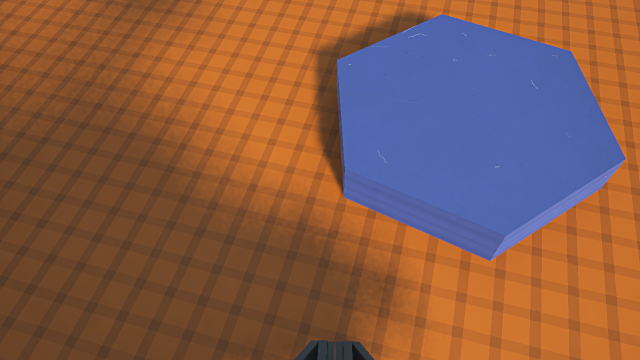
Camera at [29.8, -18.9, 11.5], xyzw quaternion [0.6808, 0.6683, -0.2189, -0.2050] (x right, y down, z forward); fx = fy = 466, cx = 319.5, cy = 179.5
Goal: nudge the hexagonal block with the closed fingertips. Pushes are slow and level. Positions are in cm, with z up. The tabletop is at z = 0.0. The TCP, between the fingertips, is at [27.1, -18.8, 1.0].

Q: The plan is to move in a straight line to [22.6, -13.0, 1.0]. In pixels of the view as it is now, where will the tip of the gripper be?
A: [542, 178]

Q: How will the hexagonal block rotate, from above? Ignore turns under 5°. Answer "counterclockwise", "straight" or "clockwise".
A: counterclockwise
